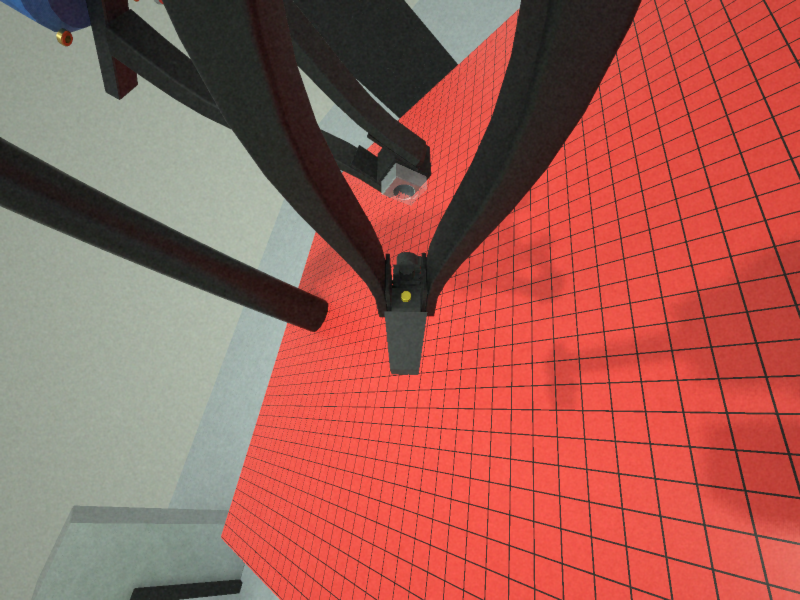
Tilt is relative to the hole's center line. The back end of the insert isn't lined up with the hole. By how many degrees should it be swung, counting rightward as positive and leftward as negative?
+2°

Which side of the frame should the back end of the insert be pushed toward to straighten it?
Right

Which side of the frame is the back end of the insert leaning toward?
Left

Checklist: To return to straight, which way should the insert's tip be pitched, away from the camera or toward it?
The tip should be pitched 3° away from the camera.

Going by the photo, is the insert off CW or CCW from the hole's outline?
It's off 32° CCW.

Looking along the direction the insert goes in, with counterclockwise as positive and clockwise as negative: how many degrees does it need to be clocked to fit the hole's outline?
-32°

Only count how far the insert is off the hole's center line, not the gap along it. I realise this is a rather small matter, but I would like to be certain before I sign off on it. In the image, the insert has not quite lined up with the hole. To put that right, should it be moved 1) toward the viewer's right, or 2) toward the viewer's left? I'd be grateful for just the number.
2
